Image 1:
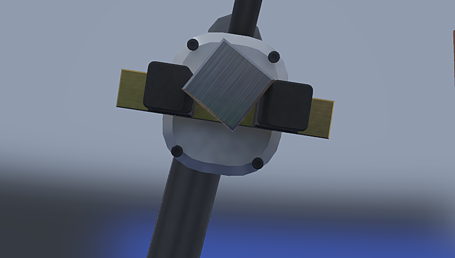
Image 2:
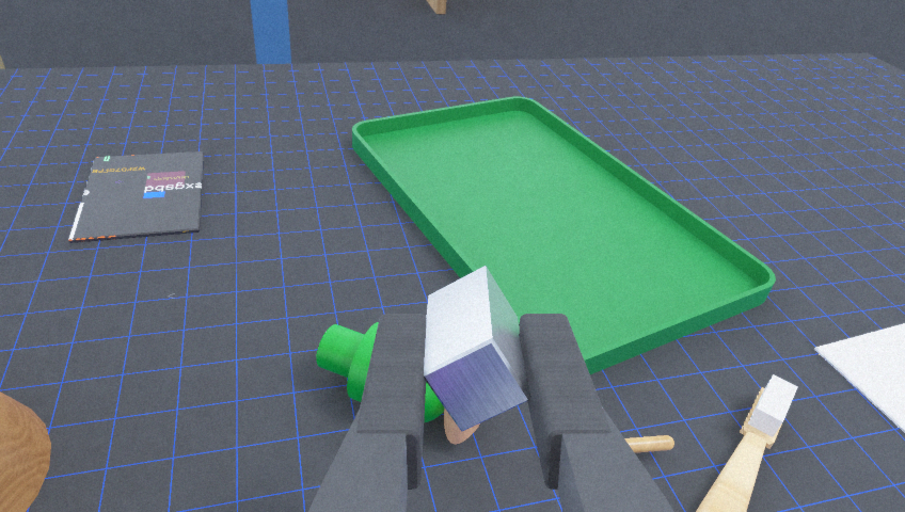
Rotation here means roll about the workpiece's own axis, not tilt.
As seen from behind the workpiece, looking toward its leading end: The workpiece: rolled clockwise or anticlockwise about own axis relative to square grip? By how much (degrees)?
30.6° anticlockwise
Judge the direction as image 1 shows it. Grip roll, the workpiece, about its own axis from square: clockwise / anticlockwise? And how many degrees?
30.6° clockwise
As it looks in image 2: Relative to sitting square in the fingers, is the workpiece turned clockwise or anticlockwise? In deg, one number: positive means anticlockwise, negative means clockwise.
30.6
